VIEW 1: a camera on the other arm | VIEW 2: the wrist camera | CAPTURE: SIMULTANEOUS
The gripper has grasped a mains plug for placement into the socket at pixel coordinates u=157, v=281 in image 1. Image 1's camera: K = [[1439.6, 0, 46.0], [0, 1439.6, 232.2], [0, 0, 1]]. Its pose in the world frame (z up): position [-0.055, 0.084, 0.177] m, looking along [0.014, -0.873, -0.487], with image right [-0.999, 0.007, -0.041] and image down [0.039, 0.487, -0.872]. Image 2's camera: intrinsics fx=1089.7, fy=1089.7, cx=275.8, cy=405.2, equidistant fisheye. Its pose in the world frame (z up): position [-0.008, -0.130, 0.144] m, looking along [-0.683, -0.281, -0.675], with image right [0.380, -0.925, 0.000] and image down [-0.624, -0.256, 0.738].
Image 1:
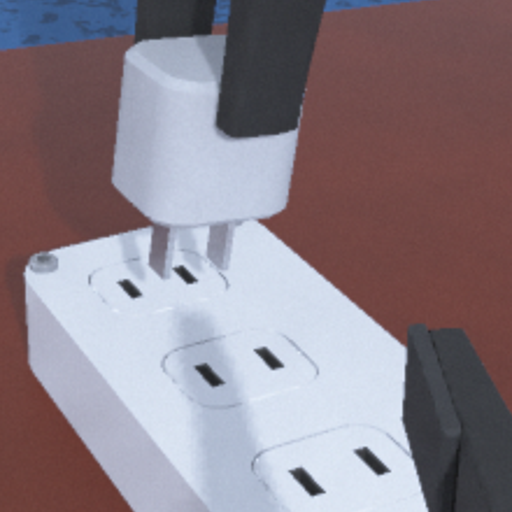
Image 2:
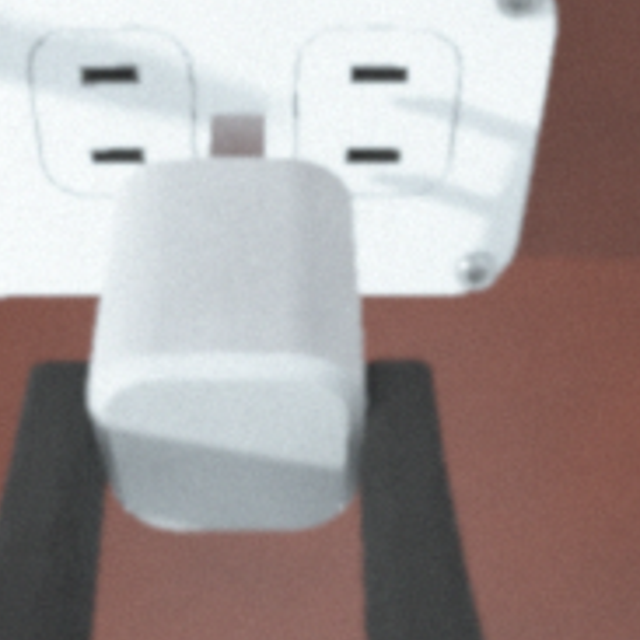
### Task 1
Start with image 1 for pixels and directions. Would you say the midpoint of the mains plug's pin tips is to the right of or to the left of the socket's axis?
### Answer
Right
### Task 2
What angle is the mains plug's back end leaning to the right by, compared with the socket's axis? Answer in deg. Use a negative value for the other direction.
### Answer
6
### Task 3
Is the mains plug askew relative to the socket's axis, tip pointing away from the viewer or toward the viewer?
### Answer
Toward
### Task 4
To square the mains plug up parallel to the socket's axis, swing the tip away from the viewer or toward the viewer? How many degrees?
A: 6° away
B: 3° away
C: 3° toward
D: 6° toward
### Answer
B
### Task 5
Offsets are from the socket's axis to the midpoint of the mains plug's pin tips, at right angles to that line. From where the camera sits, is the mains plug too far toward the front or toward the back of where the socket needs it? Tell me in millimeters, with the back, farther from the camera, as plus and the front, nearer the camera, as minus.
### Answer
-16.3 mm
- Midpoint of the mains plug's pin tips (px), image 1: (188, 269)
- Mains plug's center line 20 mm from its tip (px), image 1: (200, 174)
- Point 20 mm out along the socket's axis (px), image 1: (157, 196)
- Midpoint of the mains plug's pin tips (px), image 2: (240, 156)
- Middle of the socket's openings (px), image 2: (376, 116)
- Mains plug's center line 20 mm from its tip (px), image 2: (236, 280)
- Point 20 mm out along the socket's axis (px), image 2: (388, 208)
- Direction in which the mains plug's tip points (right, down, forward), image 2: [0.00, -0.82, 0.58]
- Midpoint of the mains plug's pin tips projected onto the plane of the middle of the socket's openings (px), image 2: (243, 101)
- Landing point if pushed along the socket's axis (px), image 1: (187, 324)
